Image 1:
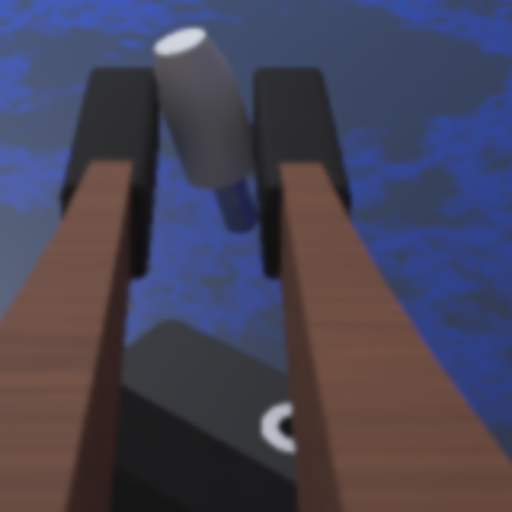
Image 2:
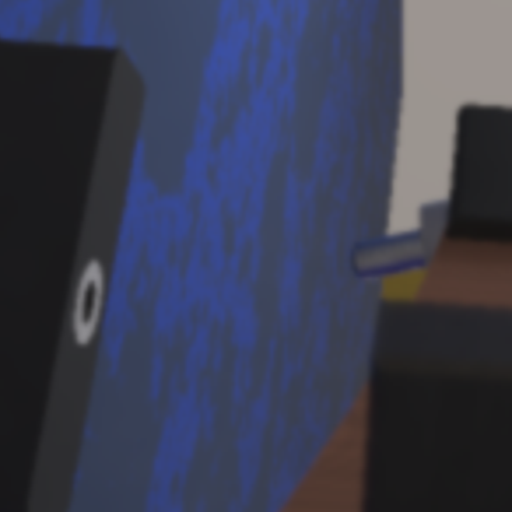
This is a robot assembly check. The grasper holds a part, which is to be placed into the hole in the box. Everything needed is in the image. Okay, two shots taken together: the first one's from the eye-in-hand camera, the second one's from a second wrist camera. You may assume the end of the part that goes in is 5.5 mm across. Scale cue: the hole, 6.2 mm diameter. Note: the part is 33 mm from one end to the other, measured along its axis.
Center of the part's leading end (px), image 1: [244, 226]
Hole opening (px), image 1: [296, 427]
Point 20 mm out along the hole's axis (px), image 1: [299, 323]
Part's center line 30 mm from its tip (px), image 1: [186, 59]
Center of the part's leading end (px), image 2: [354, 262]
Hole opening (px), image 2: [88, 302]
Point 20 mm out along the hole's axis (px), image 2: [229, 312]
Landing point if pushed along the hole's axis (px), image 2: [88, 243]
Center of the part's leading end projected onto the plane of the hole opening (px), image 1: [241, 426]
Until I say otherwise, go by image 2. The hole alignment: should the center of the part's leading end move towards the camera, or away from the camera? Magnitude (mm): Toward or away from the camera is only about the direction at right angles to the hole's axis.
Away, 4 mm
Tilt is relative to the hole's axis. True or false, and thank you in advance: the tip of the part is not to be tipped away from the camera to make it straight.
True
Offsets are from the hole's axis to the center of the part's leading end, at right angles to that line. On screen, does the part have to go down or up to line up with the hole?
Down
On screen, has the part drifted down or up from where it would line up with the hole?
Up
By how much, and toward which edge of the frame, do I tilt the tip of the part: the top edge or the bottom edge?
15° toward the top edge
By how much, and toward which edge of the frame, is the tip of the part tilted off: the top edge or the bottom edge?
15° toward the bottom edge
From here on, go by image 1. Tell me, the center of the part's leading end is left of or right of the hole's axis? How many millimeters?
Left, 9 mm
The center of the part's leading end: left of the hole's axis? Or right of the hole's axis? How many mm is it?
Left, 9 mm
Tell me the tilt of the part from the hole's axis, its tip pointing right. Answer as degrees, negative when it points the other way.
18
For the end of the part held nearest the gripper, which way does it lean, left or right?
left
